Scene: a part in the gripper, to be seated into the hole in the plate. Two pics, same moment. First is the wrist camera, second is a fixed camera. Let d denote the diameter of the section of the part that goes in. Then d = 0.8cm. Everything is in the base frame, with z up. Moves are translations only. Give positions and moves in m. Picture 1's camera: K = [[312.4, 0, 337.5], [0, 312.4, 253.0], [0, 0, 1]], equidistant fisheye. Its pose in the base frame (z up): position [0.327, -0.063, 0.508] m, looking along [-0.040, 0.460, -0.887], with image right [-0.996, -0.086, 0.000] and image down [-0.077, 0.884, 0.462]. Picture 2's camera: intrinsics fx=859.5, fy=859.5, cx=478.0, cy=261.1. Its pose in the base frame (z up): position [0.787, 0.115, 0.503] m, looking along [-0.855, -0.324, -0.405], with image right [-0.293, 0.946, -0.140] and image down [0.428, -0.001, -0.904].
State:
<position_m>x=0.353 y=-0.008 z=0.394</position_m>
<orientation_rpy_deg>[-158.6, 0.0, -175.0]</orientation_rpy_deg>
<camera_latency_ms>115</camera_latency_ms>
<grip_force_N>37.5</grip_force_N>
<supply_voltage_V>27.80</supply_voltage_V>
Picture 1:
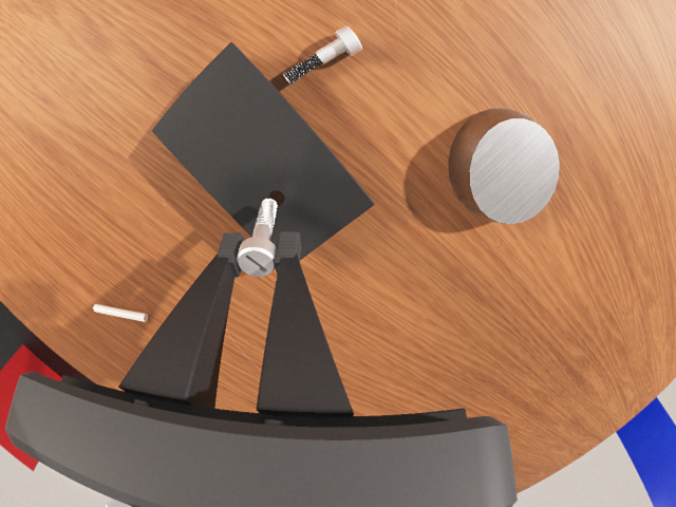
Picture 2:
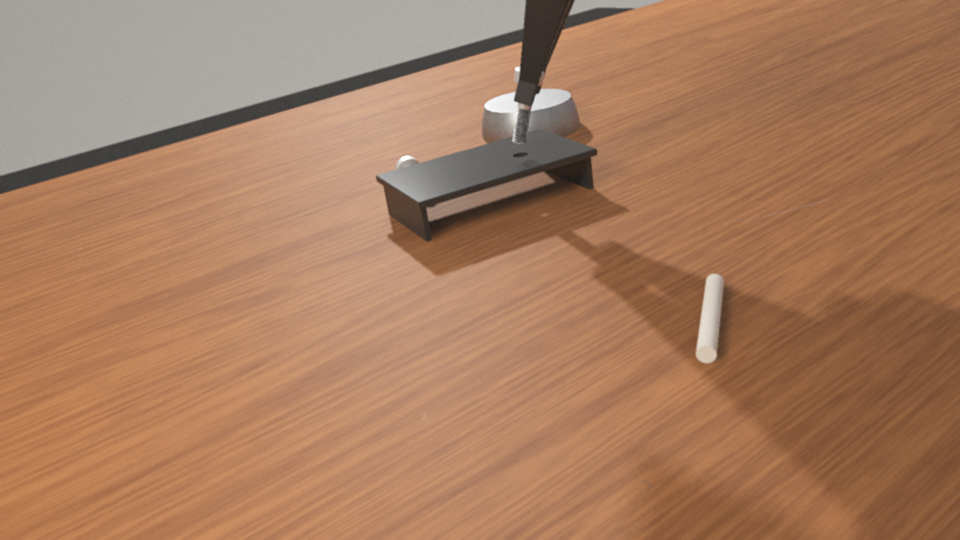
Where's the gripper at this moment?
x=0.353 y=-0.008 z=0.394
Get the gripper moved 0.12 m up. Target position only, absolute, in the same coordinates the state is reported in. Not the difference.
x=0.353 y=-0.008 z=0.514
